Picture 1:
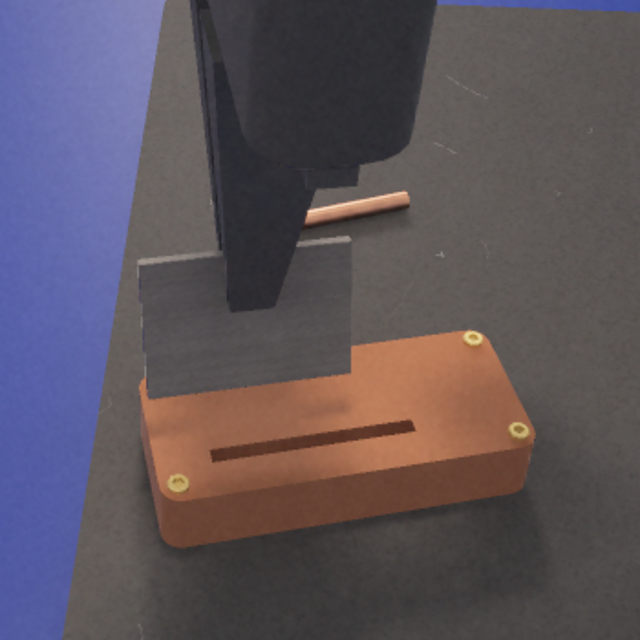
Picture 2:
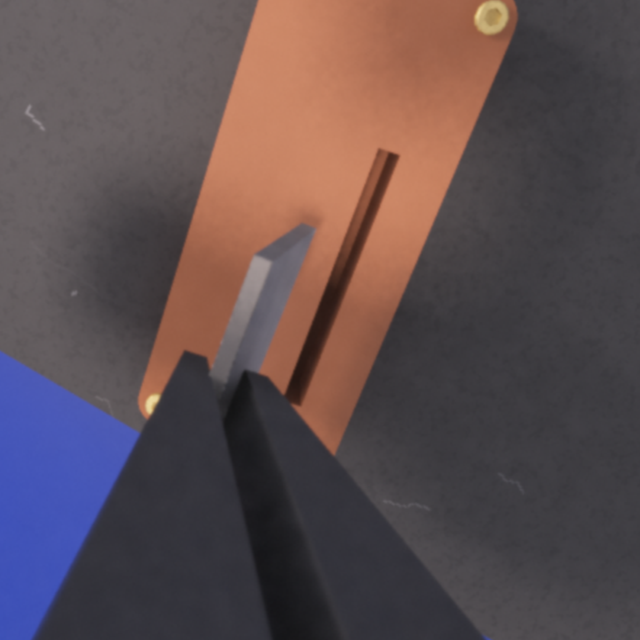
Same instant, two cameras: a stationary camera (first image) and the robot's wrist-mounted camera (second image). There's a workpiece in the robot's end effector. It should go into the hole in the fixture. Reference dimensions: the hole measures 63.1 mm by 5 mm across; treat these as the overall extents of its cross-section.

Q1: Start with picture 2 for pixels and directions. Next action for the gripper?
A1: Swing the workpiece's back end 11° right and 4° away from the camera, pivoting on its leading end. Move the workpiece 19 mm right and 11 mm towards the camera. Then slide it straight in.
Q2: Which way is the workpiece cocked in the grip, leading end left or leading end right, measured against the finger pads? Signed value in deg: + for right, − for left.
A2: 18
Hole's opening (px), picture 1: [313, 440]
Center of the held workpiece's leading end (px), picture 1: [249, 383]
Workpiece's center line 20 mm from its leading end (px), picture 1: [248, 327]
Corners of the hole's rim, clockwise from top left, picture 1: [209, 449], [411, 419], [416, 431], [212, 462]
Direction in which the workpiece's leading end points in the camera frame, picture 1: [0.02, 0.89, 0.45]
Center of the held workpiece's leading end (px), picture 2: [258, 354]
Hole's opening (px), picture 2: [337, 285]
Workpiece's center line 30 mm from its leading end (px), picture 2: [224, 394]
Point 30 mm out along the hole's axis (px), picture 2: [346, 321]
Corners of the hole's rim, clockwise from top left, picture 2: [378, 147], [400, 155], [301, 406], [281, 400]
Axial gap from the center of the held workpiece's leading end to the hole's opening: 14 mm
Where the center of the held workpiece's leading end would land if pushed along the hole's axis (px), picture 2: [260, 335]
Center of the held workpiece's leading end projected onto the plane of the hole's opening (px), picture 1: [248, 417]
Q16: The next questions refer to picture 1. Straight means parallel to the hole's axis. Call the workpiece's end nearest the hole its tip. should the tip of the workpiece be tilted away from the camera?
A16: yes
